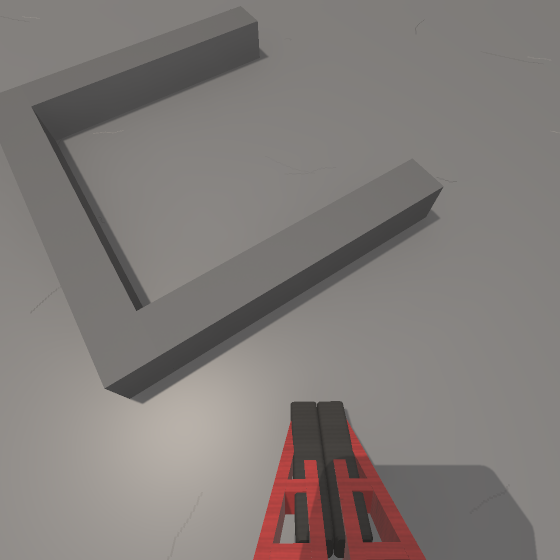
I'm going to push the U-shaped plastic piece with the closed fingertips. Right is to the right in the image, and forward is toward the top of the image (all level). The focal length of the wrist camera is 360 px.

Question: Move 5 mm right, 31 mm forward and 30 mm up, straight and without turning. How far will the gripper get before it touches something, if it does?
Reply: All the way

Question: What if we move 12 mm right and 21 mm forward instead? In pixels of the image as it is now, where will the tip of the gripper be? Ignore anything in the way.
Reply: (350, 342)
